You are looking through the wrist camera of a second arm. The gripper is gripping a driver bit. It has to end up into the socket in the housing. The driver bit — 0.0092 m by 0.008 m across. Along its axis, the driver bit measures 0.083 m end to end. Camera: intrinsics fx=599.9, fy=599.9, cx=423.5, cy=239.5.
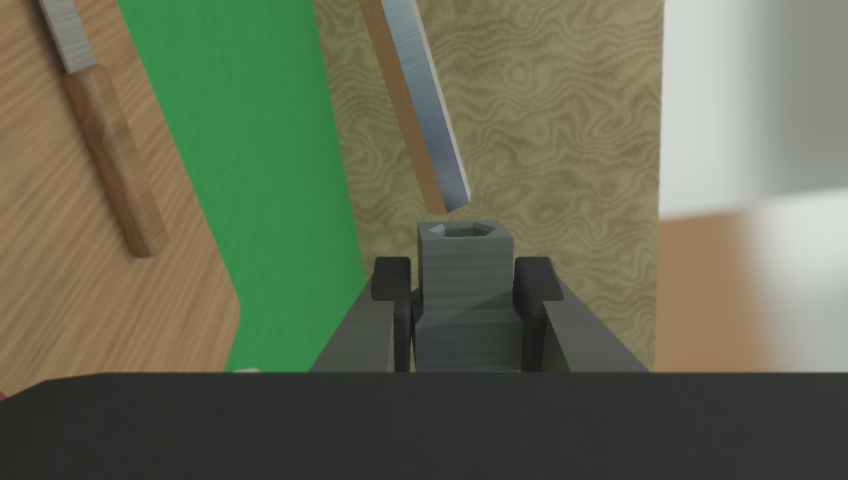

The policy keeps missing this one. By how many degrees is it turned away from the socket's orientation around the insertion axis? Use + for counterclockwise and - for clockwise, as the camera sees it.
17°
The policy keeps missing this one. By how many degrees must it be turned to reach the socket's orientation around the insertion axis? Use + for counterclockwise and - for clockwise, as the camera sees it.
-17°
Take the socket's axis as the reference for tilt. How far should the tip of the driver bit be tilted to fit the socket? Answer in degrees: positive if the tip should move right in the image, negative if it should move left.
-15°
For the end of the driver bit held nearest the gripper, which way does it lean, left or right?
left
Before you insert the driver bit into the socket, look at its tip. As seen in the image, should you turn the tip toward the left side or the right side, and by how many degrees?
The left side, 15 degrees
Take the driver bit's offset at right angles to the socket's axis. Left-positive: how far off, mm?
2.2 mm
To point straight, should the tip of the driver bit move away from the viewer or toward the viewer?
toward
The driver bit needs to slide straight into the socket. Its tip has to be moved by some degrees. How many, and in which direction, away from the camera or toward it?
14 degrees, toward the camera.
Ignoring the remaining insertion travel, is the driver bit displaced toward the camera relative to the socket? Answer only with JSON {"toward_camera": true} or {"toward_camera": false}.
{"toward_camera": false}
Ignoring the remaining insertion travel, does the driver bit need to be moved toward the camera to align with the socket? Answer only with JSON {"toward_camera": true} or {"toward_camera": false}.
{"toward_camera": true}
